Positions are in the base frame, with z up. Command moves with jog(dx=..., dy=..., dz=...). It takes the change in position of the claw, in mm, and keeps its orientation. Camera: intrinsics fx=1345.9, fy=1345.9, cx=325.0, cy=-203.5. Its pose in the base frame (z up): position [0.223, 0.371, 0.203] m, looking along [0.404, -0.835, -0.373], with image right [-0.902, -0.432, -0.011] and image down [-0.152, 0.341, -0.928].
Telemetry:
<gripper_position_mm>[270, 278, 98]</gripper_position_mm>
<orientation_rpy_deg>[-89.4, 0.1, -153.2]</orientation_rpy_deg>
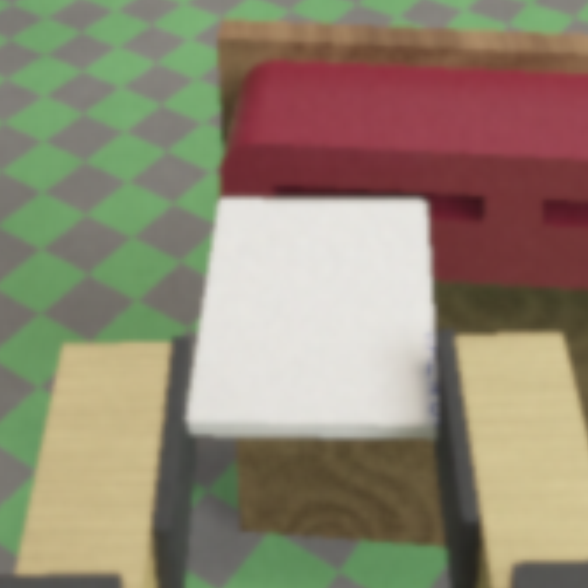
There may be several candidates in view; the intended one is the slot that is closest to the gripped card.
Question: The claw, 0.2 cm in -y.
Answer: jog(dx=0, dy=-2, dz=0)
